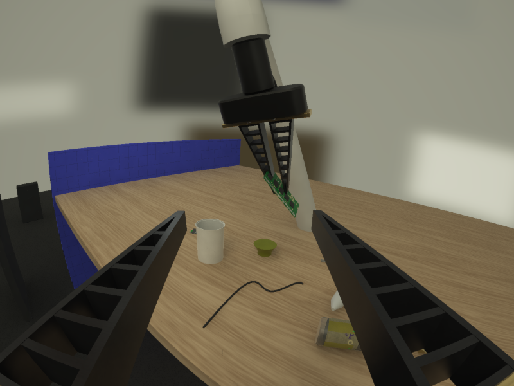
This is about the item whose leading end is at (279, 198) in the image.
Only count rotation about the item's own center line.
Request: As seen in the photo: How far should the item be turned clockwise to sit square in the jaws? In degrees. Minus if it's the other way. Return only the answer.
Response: 26
